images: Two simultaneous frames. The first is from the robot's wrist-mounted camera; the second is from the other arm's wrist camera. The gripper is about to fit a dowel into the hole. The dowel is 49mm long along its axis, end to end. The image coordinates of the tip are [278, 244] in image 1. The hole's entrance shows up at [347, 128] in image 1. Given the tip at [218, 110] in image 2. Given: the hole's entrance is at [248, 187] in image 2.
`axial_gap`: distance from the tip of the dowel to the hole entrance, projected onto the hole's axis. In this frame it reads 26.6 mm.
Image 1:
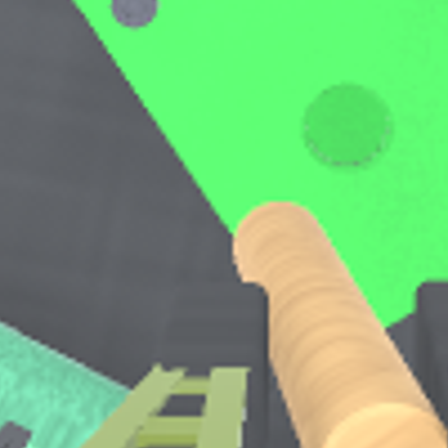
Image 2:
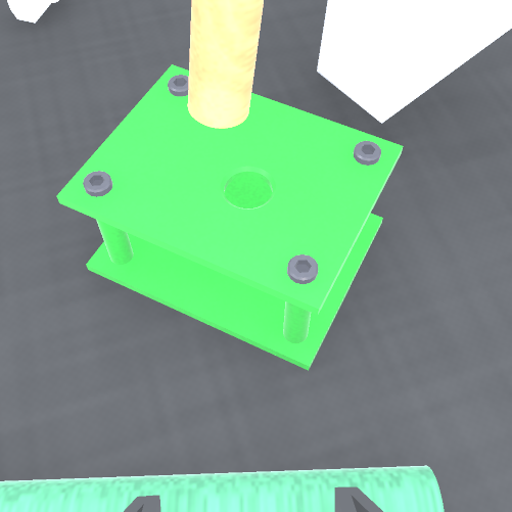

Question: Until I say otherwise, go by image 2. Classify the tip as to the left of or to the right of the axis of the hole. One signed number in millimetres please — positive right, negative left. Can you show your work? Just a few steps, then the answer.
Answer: Tip at [218, 110], hole at [248, 187]
Gap along the axis ≈ 26.6 mm
Pushed straight in, it lands at [226, 223]
Its miss has a component of 23.3 px left
Scale that way ≈ 5.48 px/mm
Offset = 23.3 / 5.48 = 4.3 mm
=> -4.3

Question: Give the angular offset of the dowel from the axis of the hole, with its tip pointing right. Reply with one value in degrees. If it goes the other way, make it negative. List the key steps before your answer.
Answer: Tip at [218, 110]
10 mm back along its center line: [223, 47]
If it were straight, that would be at [214, 51]
The difference has a component of 9.7 px right
At about 7.75 px/mm, that's 9.7 / 7.75 = 1.3 mm
Its tail end leans asin(1.3 / 10) = 7° that way, so its tip points left
=> -7

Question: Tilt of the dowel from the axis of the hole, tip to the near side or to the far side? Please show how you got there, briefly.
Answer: Tip at [218, 110]
10 mm back along its center line: [223, 47]
If it were straight, that would be at [214, 51]
The difference has a component of 4.2 px to the far side
At about 5.04 px/mm, that's 4.2 / 5.04 = 0.8 mm
Its tail end leans asin(0.8 / 10) = 5° that way, so its tip points to the near side
=> near side

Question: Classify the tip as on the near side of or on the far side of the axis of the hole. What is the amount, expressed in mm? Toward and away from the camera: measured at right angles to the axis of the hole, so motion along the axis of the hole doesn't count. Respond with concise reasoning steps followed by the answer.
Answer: Image 2: tip at [218, 110], hole at [248, 187]
Image 1: tip at [278, 244], hole at [347, 128]
Let g be the gap along the axis, d the offset away from image 2's camera, and s the offset to the right in image 2
s ≈ -4.2 mm
In image 2 it looks 10.9 mm out along the axis: 0.65 g + 0.76 d + 0.02 s = 10.9
In image 1 it looks 9.8 mm out along the axis: 0.22 g - 0.78 d + 0.59 s = 9.8
Solving: g = 26.5 mm, d = -8.3 mm
=> 8.3 mm to the near side
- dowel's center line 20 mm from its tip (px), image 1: [311, 314]
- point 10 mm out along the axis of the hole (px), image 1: [351, 149]
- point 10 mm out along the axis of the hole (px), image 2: [247, 149]
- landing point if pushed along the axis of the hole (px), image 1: [281, 174]

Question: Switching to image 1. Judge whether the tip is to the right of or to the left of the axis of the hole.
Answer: left

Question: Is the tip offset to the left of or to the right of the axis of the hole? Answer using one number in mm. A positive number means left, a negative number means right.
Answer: 7.5
